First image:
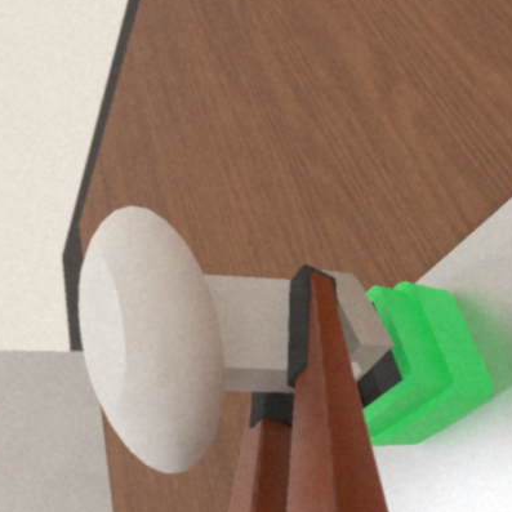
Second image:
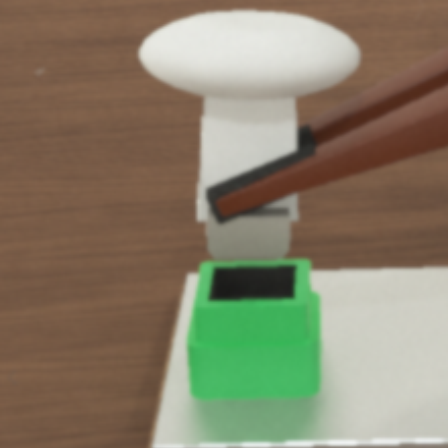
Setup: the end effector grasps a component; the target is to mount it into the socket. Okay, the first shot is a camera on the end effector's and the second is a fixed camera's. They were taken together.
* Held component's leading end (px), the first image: [356, 336]
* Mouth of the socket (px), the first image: [359, 362]
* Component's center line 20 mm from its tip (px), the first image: [272, 333]
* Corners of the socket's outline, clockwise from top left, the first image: [323, 347], [373, 301], [403, 379], [346, 421]
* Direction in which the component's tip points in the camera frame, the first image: [0.77, 0.06, 0.63]
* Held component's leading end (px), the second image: [246, 246]
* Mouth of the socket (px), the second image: [253, 282]
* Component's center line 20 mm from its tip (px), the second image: [248, 158]
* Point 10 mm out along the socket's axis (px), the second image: [250, 239]
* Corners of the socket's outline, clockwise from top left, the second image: [213, 266], [297, 264], [294, 299], [207, 301]
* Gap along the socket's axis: 5.7 mm
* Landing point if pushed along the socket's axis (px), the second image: [248, 270]
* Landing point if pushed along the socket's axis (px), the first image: [377, 339]

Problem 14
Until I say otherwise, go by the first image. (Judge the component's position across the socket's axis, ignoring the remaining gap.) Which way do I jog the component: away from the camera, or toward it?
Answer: away

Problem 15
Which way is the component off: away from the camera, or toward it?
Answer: toward

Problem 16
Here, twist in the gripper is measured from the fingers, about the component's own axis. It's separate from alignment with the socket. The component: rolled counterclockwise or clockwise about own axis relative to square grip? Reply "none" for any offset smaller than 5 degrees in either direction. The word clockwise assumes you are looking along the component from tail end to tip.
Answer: none

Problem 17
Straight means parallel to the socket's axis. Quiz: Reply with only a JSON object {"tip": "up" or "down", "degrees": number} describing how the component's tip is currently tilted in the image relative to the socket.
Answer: {"tip": "up", "degrees": 3}

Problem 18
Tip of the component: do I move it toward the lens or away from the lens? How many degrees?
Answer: Toward the lens, 2°

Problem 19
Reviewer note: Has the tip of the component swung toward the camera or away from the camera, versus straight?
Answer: The tip has swung 2° away from the camera.

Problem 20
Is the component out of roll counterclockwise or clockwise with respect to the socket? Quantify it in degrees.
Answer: 5 degrees counterclockwise

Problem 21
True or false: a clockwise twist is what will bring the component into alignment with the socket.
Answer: True

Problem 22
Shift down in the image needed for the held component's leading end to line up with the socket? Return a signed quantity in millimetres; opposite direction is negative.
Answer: 4.9

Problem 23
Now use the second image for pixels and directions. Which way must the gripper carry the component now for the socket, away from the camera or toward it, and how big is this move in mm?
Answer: Toward the camera, 6.7 mm.
